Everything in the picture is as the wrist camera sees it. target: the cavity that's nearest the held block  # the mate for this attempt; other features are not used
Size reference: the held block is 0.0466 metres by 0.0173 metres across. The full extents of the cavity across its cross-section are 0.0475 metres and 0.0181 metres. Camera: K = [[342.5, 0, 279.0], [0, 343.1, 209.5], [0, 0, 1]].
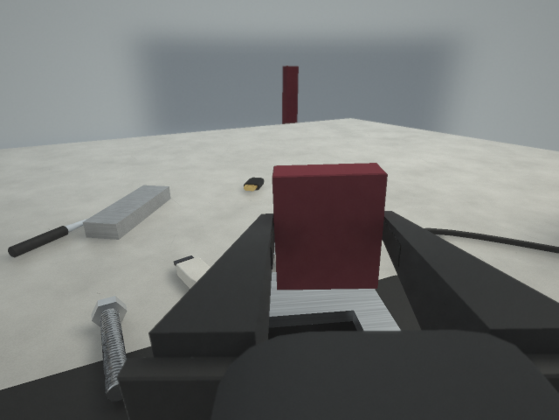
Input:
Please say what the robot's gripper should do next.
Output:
Tilt the held block's back end 2.1 deg right, pivoting on its lower end. Turn it 8.1 deg counterclockwise, as seen from its back end. Shift the held block 0.0047 m left and 0.0079 m toward the camera. Then push it straight in.
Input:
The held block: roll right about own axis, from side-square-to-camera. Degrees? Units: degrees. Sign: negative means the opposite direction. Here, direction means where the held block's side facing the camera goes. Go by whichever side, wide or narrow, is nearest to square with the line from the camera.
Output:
6.4
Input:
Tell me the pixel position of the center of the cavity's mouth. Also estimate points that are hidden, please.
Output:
[313, 325]
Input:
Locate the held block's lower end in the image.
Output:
[325, 279]
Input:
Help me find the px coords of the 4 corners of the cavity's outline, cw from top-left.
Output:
[263, 317], [353, 310], [365, 334], [266, 343]
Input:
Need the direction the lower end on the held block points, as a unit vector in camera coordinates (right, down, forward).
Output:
[0.03, 0.92, 0.38]
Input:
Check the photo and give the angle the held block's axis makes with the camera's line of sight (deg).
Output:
56.3
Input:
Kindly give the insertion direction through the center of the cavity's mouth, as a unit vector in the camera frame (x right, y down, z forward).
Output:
[0.00, 0.93, 0.38]
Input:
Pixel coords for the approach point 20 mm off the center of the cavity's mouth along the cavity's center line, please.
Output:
[314, 291]
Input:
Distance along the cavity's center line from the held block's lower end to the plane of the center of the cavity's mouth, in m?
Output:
0.0220 m
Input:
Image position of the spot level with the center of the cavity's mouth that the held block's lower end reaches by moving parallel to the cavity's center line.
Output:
[322, 316]
